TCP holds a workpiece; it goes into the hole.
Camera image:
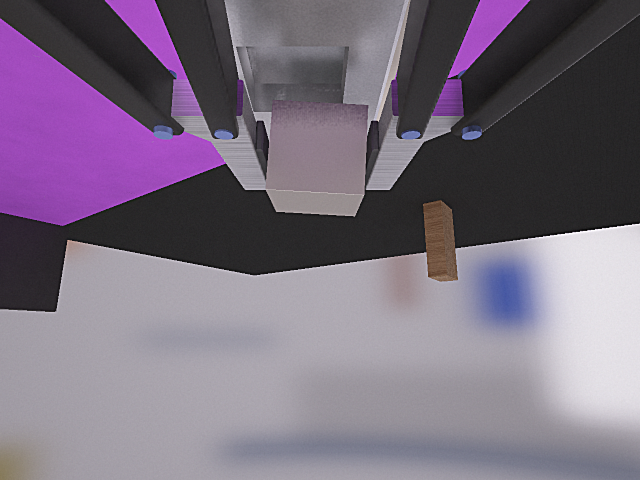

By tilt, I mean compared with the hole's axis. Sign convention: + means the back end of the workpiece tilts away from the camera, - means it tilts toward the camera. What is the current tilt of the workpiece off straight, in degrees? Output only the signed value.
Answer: +6
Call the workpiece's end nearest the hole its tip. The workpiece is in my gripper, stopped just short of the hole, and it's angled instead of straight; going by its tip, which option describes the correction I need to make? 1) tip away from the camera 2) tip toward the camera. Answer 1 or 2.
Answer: 1
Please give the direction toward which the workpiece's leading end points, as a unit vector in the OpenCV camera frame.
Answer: [0.06, -0.99, 0.13]
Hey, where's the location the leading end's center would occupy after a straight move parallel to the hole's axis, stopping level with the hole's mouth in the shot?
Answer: [320, 78]
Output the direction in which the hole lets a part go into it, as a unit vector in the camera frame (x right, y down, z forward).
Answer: [0.00, -0.97, 0.24]
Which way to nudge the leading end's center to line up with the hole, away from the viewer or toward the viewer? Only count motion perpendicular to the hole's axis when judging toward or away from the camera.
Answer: away
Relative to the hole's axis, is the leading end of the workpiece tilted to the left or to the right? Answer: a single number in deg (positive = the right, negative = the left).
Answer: 3
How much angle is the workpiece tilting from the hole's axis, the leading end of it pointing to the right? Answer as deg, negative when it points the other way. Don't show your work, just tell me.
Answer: 3
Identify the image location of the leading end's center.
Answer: [320, 123]
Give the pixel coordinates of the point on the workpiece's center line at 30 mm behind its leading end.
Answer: [315, 203]
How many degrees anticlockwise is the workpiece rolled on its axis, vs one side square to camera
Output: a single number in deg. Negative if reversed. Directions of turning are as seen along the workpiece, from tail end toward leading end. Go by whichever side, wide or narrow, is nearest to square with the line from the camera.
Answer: 1
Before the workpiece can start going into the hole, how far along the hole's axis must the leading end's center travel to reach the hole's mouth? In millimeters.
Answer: 18.9 mm
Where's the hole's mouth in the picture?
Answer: [295, 83]
